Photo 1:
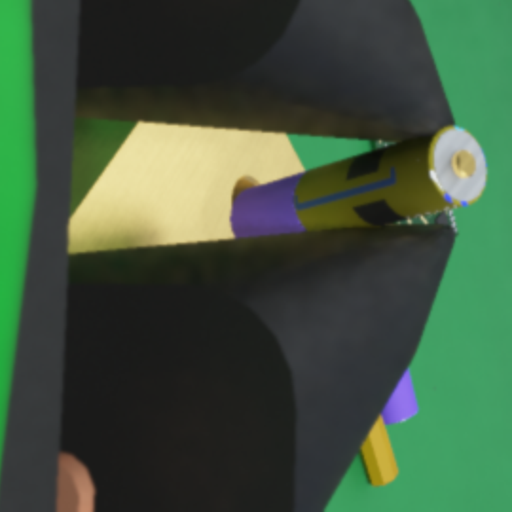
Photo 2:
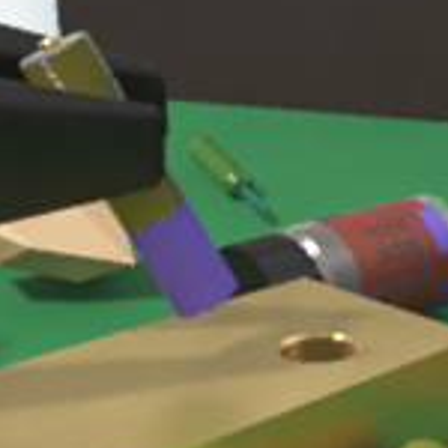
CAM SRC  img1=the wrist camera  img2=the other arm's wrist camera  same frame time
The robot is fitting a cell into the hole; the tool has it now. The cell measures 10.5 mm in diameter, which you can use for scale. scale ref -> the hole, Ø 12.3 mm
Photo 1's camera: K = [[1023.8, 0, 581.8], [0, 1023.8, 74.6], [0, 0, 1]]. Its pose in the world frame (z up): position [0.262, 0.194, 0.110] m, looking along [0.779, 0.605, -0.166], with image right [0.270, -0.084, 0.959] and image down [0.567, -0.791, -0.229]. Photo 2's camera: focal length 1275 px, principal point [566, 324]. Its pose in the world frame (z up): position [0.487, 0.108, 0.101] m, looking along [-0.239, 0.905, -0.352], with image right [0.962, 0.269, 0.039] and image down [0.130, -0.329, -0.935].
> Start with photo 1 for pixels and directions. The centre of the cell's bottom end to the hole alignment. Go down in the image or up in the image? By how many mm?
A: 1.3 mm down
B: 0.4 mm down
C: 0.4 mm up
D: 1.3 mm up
D
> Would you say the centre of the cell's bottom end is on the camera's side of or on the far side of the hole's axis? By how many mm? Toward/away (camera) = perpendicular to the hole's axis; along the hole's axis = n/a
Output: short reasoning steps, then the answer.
Photo 1: tip at [258, 220], hole at [252, 213]
Photo 2: tip at [208, 301], hole at [318, 347]
Let g be the gap along the axis, d the offset away from photo 1's camera, and s the offset downward in photo 1
s ≈ 1.3 mm
In photo 1 it looks 0.6 mm out along the axis: 0.88 g + 0.48 d = 0.6
In photo 2 it looks -16.7 mm across the axis (right is positive): 0.99 d + 0.13 s = -16.7
Solving: g = 10.0 mm, d = -17.0 mm
Answer: camera's side, 17.0 mm
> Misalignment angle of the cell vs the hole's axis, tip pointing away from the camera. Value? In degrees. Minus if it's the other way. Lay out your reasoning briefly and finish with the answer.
If it were straight, the cell would be seen about 62° from end-on
It's seen about 36° from end-on
Its back end leans 62 - 36 = 26° towards the camera, so its tip points away from the camera
Answer: 26
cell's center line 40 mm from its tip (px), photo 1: [439, 170]
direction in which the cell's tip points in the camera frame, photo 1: [-0.78, 0.25, 0.58]
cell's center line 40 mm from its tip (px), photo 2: [68, 72]
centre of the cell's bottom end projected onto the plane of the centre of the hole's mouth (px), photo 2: [212, 359]
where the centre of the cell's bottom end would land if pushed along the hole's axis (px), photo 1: [200, 233]
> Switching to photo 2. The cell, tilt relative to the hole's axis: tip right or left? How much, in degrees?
right, 26°
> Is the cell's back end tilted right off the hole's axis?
no
